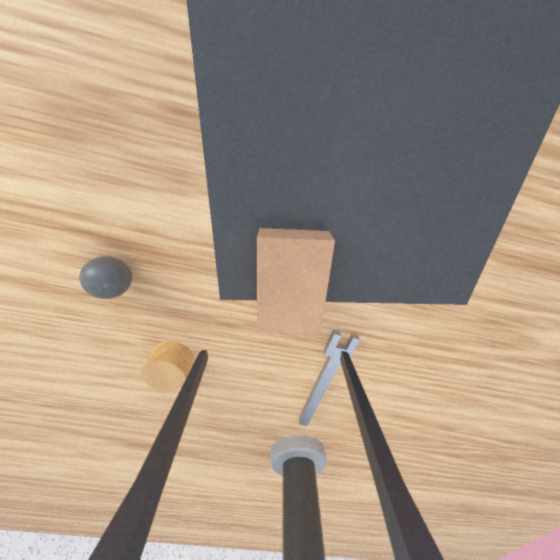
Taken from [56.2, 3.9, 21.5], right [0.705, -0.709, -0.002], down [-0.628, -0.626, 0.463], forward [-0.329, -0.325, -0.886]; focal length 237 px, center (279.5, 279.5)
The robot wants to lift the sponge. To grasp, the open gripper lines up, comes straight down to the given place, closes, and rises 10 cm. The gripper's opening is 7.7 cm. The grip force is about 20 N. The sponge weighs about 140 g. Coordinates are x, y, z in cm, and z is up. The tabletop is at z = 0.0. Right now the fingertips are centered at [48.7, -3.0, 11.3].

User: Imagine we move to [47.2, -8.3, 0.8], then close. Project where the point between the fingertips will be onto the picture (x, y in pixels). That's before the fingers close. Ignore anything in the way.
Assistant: [302, 314]

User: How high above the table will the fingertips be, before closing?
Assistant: 0.8 cm

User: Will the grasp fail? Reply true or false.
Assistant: true
